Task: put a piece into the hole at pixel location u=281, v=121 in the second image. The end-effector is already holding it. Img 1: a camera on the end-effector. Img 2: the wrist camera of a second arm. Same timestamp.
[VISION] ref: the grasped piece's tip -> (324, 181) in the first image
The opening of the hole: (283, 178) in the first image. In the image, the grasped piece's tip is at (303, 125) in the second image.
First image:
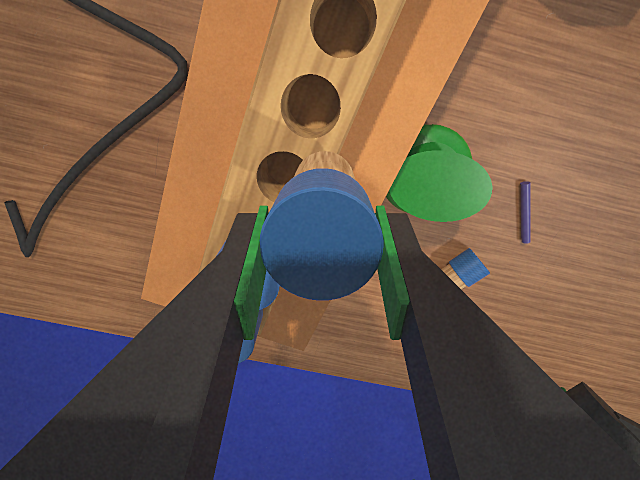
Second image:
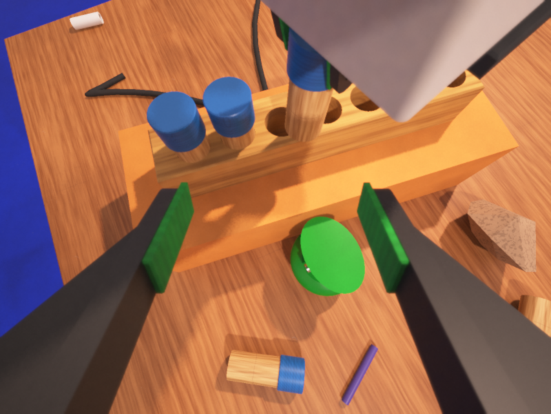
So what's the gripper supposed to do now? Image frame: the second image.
Swing the piece's tail end 3° to the left and 2° toward the viewer, pivoting on its tip. Move the piece 1.3 cm to the left and 1.0 cm away from the viewer. Then guide it straight in.
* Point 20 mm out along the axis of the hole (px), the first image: (276, 196)
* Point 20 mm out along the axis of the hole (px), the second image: (281, 99)
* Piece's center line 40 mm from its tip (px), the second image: (314, 67)
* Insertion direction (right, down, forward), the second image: [0.03, 0.30, 0.95]
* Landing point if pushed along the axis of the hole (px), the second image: (302, 136)
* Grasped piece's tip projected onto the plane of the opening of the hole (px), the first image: (325, 172)
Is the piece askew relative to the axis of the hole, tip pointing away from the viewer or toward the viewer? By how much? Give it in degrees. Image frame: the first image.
Away, 4°
